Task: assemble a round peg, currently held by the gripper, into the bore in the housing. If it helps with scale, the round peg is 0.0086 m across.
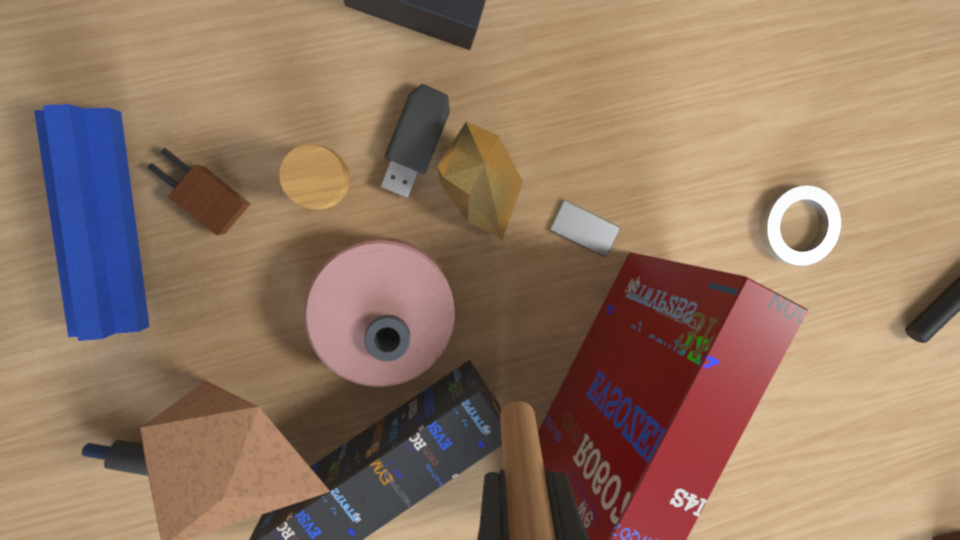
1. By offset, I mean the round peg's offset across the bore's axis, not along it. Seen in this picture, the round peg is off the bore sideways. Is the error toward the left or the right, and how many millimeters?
Toward the right, 36.5 mm

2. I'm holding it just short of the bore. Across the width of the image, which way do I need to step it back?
To the left.

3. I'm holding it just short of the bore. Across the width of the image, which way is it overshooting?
To the right.

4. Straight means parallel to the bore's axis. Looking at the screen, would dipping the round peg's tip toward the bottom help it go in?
Yes

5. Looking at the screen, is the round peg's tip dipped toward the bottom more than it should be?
No

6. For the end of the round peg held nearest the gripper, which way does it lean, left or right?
left

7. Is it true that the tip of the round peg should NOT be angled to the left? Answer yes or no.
no

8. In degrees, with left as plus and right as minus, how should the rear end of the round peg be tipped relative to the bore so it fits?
-7°
